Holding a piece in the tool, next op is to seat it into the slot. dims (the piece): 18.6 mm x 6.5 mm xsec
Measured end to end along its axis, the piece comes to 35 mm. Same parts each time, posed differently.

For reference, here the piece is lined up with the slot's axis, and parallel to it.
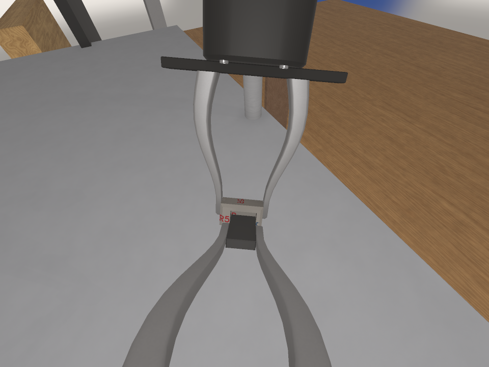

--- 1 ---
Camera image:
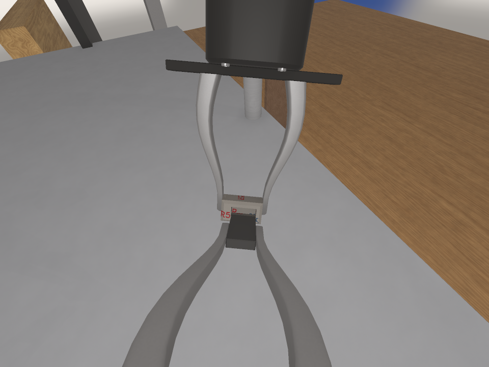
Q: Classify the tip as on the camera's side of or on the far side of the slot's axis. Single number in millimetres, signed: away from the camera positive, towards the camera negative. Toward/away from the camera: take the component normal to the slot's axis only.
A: 0
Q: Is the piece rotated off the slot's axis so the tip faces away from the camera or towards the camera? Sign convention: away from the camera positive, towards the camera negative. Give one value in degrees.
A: 0
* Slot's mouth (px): (243, 212)
